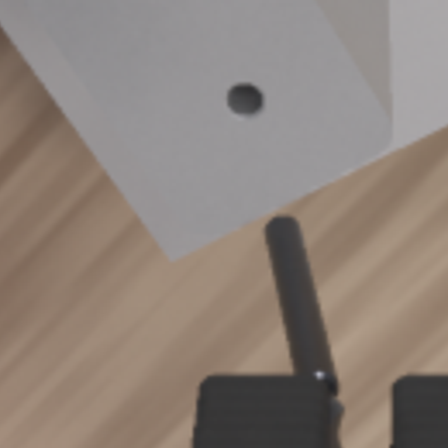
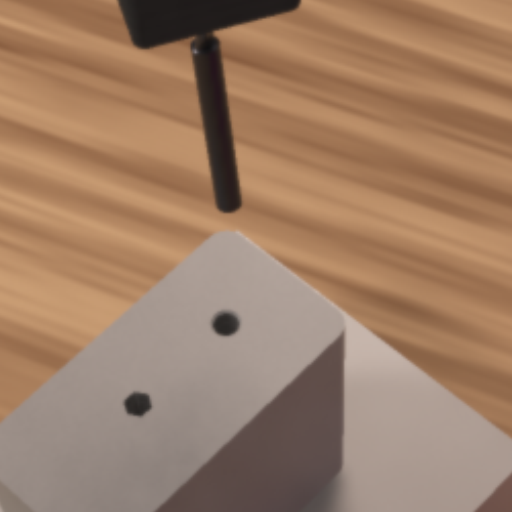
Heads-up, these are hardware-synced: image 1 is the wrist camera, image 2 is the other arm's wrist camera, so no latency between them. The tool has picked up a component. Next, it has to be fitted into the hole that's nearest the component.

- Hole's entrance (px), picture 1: [244, 101]
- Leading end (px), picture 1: [282, 228]
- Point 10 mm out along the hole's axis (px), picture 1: [238, 153]
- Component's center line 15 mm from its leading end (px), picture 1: [304, 327]
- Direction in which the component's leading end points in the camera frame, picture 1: [-0.15, -0.48, 0.86]
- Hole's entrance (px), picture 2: [226, 323]
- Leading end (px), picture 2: [229, 205]
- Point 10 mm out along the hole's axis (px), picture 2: [220, 278]
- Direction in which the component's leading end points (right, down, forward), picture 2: [0.08, 0.57, 0.82]
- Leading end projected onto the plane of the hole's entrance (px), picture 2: [237, 291]
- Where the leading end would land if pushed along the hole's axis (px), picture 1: [289, 128]

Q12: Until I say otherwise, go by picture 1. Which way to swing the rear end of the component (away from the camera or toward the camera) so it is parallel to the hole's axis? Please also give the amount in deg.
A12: Away, 1°

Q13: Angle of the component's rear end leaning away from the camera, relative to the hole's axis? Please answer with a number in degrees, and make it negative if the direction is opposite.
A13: -1

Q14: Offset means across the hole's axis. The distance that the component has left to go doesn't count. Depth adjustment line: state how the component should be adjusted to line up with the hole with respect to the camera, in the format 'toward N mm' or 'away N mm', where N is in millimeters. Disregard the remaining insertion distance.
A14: toward 2.3 mm
